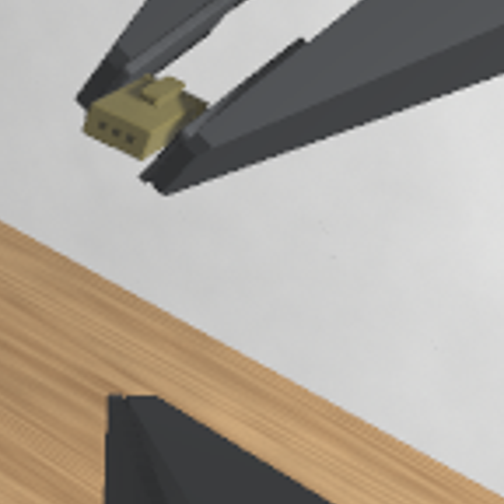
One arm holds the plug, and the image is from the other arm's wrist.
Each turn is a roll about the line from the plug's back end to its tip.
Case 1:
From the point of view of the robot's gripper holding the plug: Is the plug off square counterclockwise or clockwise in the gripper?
Clockwise
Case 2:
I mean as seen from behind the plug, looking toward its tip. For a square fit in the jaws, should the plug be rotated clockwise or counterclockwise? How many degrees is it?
24 deg counterclockwise
